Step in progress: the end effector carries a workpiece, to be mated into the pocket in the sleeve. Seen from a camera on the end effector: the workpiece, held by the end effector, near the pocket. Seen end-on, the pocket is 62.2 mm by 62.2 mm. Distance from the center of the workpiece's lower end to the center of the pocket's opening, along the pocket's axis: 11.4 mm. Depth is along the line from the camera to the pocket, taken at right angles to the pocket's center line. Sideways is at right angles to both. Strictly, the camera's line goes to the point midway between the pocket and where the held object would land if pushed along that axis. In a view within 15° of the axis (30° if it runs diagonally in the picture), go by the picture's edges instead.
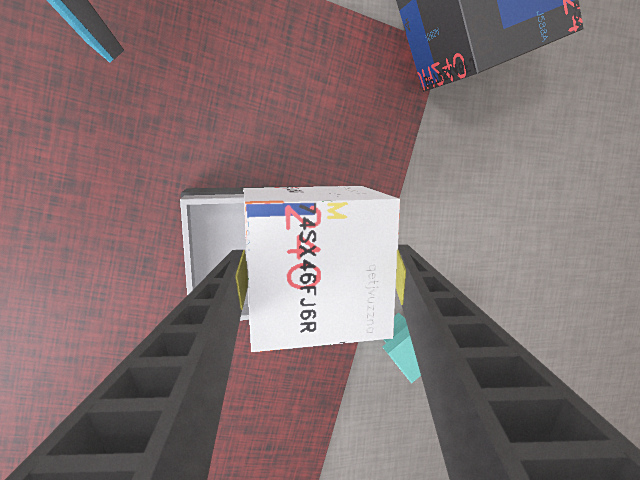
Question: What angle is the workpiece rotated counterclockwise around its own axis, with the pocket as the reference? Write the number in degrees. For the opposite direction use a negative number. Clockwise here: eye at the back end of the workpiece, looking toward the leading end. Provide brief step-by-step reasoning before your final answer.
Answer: Across its leading end, its midline runs from (246, 247) to (359, 241)
Matched to the pocket, that would run from (246, 247) to (359, 241)
So it's rolled about 0°
Final answer: 0
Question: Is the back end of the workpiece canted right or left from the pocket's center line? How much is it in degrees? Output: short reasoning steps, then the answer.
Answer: Leading end at (304, 244)
50 mm back along its center line: (324, 275)
If it were straight, that would be at (329, 271)
The difference has a component of 5.8 px left
At about 2.52 px/mm, that's 5.8 / 2.52 = 2.3 mm
Its back end leans asin(2.3 / 50) = 3° that way, so its leading end points right
Final answer: Left, 3°
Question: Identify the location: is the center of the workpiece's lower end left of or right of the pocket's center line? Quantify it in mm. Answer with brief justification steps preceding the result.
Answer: Leading end at (304, 244), pocket at (251, 260)
Gap along the axis ≈ 11.4 mm
Pushed straight in, it lands at (300, 239)
Its miss has a component of 53.0 px right
Scale that way ≈ 1.85 px/mm
Offset = 53.0 / 1.85 = 28.6 mm
Final answer: Right, 28.6 mm
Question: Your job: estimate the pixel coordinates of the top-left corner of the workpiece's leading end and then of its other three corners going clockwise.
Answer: (243, 188), (360, 185), (357, 293), (248, 302)
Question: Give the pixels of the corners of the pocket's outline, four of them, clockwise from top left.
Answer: (186, 204), (307, 201), (308, 309), (194, 320)
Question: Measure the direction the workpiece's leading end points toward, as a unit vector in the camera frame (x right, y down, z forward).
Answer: [-0.19, -0.22, 0.96]
